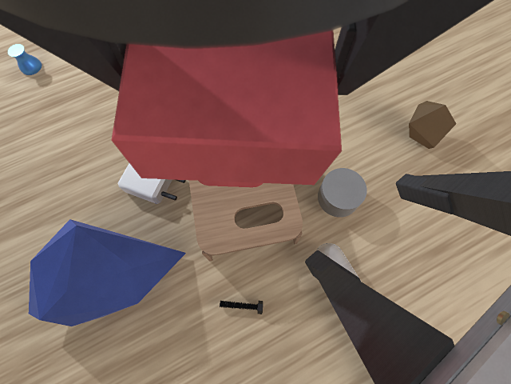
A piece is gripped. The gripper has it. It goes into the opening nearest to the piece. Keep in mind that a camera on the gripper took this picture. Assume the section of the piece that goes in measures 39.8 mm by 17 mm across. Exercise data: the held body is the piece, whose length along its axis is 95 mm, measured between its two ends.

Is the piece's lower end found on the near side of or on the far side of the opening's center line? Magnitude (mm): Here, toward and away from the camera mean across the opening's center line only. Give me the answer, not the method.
near side, 0.5 mm

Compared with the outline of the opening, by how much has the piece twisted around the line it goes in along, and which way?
Clockwise, 12°.
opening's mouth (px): (258, 215)

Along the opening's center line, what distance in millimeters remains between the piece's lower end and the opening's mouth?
Hard to tell from this far: about 71 to 98 mm. A closer look would settle it.
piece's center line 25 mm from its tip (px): (231, 154)
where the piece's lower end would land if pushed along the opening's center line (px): (240, 217)

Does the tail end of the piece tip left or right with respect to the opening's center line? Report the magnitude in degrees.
right, 5°
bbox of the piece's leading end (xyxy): [197, 159, 264, 185]

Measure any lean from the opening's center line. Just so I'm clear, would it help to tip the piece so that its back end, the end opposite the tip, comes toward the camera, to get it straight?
No

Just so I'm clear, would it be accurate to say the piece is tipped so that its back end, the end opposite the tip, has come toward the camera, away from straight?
Yes
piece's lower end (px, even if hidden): (231, 172)
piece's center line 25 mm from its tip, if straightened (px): (226, 150)
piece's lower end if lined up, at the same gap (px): (258, 168)
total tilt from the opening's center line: 7°
